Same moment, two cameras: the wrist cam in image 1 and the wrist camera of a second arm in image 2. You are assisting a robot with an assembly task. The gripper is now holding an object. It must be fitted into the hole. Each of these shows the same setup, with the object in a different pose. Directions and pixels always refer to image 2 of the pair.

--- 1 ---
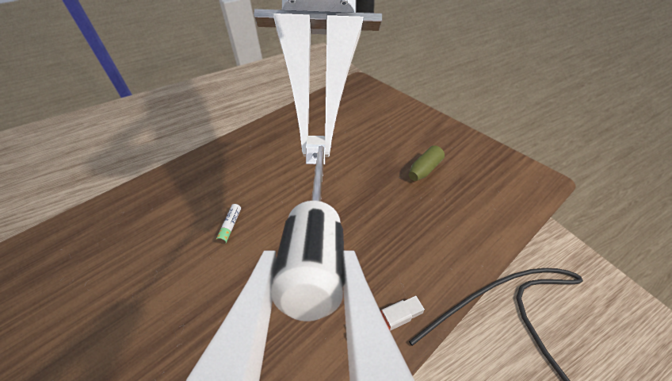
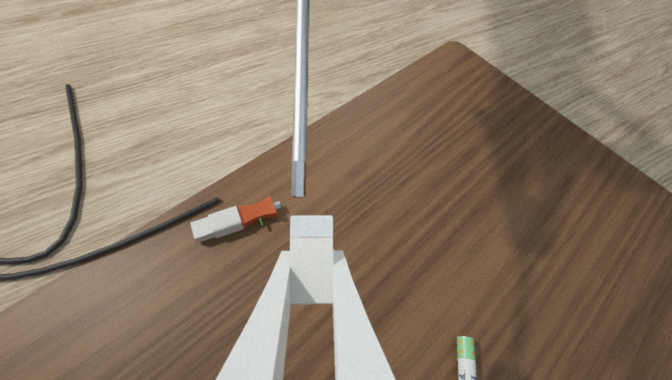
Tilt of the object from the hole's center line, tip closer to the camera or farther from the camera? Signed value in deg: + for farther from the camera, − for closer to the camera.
0
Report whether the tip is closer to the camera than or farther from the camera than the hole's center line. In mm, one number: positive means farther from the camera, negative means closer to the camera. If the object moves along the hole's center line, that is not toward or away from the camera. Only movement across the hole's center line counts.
-6.6
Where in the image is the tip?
[298, 197]

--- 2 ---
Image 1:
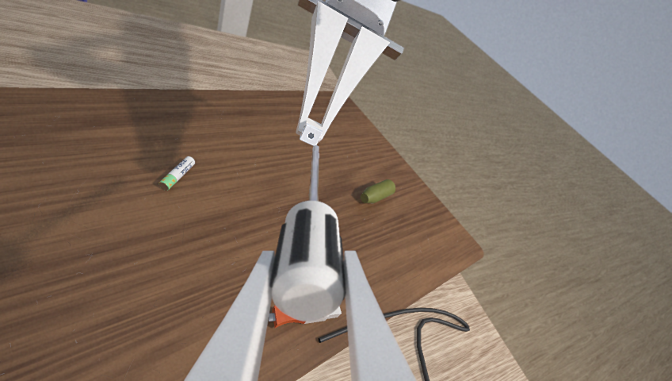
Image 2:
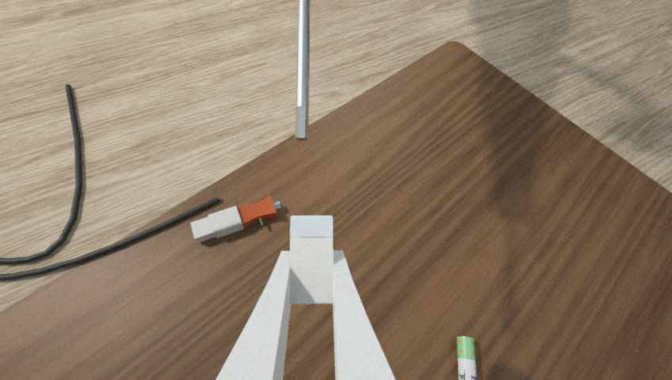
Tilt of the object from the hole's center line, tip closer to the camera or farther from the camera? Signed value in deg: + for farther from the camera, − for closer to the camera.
-3
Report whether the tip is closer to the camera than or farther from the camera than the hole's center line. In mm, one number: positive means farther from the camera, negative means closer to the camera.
-0.2
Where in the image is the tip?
[301, 139]

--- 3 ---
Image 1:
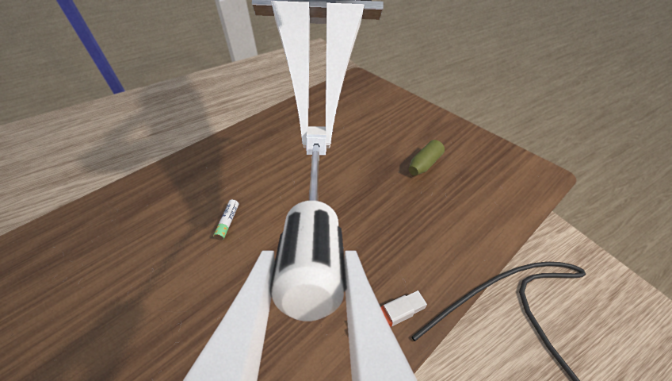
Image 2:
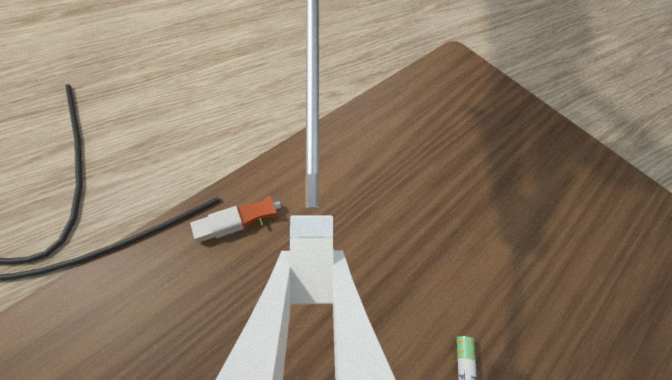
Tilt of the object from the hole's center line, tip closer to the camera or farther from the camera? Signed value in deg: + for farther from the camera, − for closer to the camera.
0
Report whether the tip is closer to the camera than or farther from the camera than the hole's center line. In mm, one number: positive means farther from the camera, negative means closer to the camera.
0.0
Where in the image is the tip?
[312, 207]
